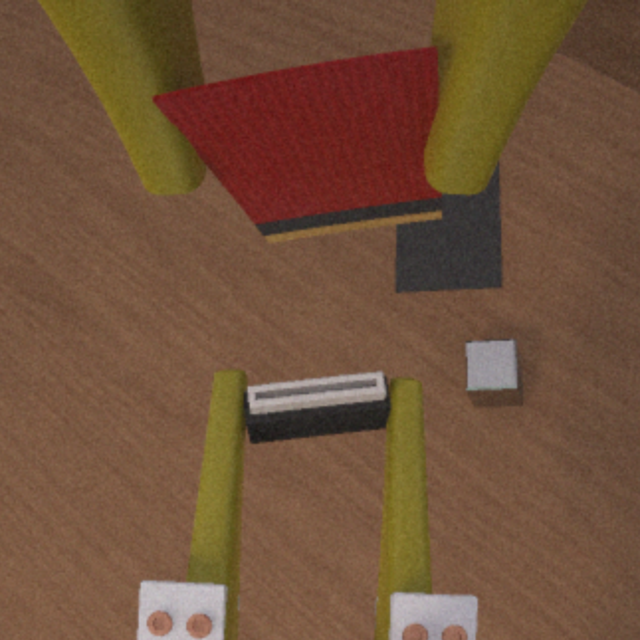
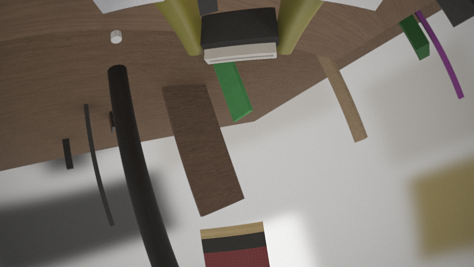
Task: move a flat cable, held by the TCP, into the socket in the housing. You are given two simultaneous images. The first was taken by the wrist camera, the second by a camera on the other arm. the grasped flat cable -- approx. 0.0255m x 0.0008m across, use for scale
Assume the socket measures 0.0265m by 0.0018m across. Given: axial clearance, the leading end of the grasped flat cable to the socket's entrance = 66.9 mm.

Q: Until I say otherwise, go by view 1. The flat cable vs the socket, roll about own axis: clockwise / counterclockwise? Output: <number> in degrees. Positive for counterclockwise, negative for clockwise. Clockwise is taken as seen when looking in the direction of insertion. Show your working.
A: Across its leading end, its midline runs from (270,240) to (439,216)
Matched to the socket, that would run from (270,241) to (439,214)
So it's rolled about 1° clockwise
Answer: -1
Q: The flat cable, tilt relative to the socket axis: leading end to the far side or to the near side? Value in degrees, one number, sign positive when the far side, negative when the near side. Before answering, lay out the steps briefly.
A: If it were straight, the flat cable would be seen about 31° from end-on
It's seen about 16° from end-on
Its tail end leans 31 - 16 = 15° to the near side, so its leading end points to the far side
Answer: 15
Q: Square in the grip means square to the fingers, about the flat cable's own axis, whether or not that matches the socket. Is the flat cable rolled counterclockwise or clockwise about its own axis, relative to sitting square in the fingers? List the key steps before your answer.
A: Across its leading end, its midline runs from (270,240) to (439,216)
Square in the fingers, that would run from (270,230) to (440,225)
So it's rolled about 7° counterclockwise
Answer: counterclockwise
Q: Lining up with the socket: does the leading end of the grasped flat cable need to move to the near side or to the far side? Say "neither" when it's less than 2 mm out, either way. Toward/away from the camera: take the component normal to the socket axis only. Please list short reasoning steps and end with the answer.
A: View 1: leading end at (354,227), socket at (316,388)
View 2: leading end at (230,226), socket at (240,58)
Let g be the gap along the axis, d the offset away from view 1's camera, and s the offset to the right in view 1
s ≈ 5.6 mm
In view 1 it looks 23.8 mm out along the axis: 0.35 g + 0.94 d - 0.04 s = 23.8
In view 2 it looks 60.6 mm out along the axis: 0.9 g + 0.43 d - 0.01 s = 60.6
Solving: g = 67.1 mm, d = 0.6 mm
Answer: neither
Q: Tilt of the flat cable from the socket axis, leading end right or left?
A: right
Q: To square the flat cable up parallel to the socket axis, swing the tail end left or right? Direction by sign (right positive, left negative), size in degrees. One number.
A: 7
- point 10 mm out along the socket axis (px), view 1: (316,371)
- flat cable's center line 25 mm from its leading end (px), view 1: (333,172)
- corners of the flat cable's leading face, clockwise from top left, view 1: (270,237), (439,213), (440,218), (270,242)
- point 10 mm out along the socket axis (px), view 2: (241,81)
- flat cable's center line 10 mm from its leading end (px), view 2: (234,250)
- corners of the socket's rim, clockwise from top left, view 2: (208,61), (272,55), (272,57), (210,62)
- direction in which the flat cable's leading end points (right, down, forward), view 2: [-0.15, -0.92, 0.35]
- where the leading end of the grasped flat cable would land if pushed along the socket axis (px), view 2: (227,59)
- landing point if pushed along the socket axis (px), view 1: (342,386)
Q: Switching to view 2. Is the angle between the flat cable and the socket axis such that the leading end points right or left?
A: left
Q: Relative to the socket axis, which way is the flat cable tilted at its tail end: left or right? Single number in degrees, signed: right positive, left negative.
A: 7
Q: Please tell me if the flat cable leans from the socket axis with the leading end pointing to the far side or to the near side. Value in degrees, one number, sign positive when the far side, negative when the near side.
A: 16
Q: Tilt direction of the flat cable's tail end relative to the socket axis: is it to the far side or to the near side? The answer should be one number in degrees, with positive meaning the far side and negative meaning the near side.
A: -16
